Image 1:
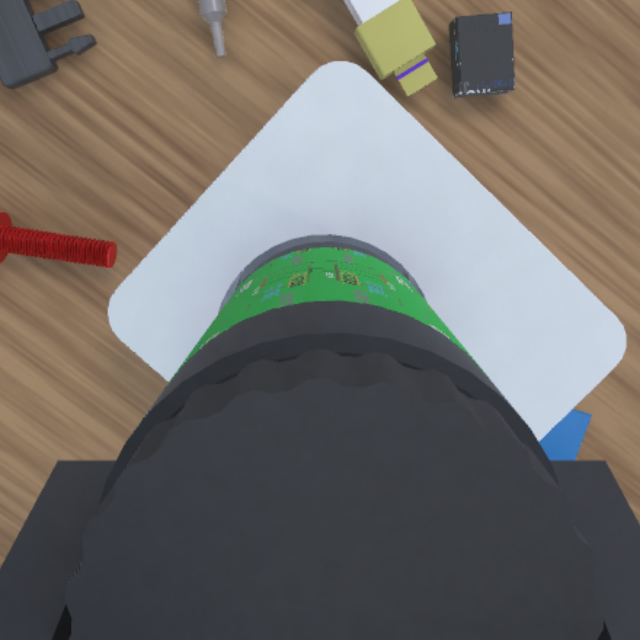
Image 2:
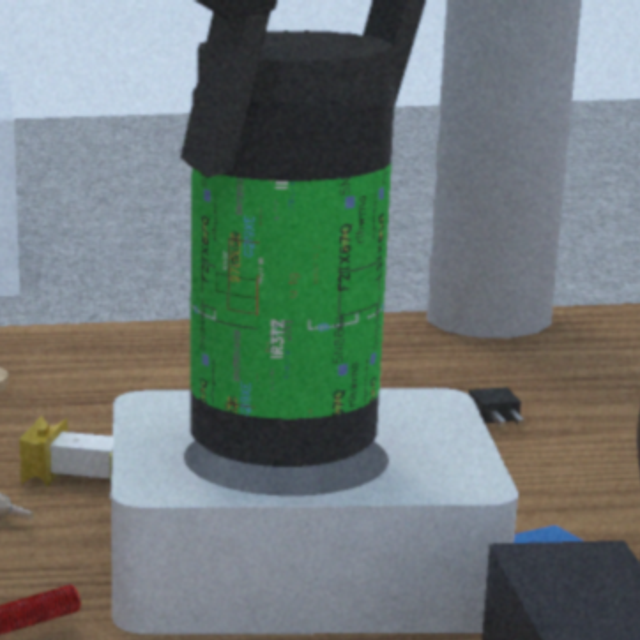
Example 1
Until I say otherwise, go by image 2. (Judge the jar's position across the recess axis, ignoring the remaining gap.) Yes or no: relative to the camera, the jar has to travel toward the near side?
Yes
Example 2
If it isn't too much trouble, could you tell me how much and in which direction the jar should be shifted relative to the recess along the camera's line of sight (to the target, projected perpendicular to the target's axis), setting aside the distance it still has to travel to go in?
1.5 mm toward the camera
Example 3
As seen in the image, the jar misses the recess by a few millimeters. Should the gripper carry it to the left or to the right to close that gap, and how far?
To the right, 1.2 mm
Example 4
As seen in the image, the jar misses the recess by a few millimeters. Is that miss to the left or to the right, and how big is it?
To the left, 1.2 mm
